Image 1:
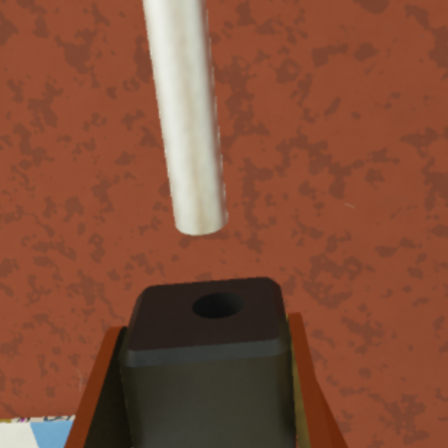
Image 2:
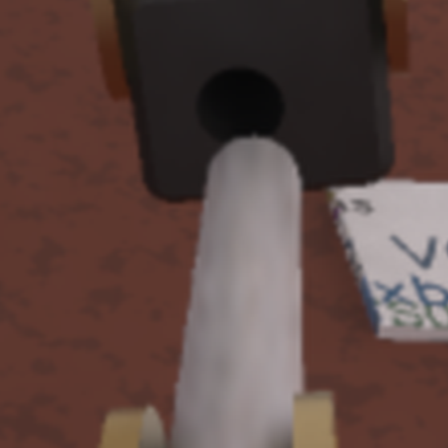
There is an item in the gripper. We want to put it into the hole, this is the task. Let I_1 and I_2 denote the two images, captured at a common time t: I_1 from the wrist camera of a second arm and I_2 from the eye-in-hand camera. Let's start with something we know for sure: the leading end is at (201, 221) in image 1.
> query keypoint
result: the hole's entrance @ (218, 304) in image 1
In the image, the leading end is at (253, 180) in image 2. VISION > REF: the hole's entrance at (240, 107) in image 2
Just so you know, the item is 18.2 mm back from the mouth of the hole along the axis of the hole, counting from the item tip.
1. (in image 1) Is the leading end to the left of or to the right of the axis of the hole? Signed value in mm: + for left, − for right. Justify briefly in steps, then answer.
Leading end at (201, 221), hole at (218, 304)
Gap along the axis ≈ 18.2 mm
Pushed straight in, it lands at (210, 303)
Its miss has a component of 7.7 px left
Scale that way ≈ 4.87 px/mm
Offset = 7.7 / 4.87 = 1.6 mm
So: 1.6
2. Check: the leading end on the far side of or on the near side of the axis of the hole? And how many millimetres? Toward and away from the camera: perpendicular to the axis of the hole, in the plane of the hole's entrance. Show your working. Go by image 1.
Image 1: leading end at (201, 221), hole at (218, 304)
Image 2: leading end at (253, 180), hole at (240, 107)
Let g be the gap along the axis, d the offset away from image 1's camera, and s the offset to the right in image 1
s ≈ -1.6 mm
In image 1 it looks 16.4 mm out along the axis: 0.88 g + 0.47 d = 16.4
In image 2 it looks 8.2 mm out along the axis: 0.42 g + 0.89 d + 0.19 s = 8.2
Solving: g = 18.1 mm, d = 1.0 mm
So: 1.0 mm to the far side
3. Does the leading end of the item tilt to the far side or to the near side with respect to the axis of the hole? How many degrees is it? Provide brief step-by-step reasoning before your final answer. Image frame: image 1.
If it were straight, the item would be seen about 70° from end-on
It's seen about 61° from end-on
Its tail end leans 70 - 61 = 9° to the near side, so its leading end points to the far side
So: 9 deg to the far side
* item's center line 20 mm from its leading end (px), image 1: (189, 124)
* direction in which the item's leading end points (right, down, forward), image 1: [0.07, 0.89, 0.46]
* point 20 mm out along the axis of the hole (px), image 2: (237, 183)
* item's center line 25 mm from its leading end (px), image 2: (248, 263)
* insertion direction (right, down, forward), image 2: [0.01, -0.41, 0.91]
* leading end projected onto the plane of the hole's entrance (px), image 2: (254, 112)
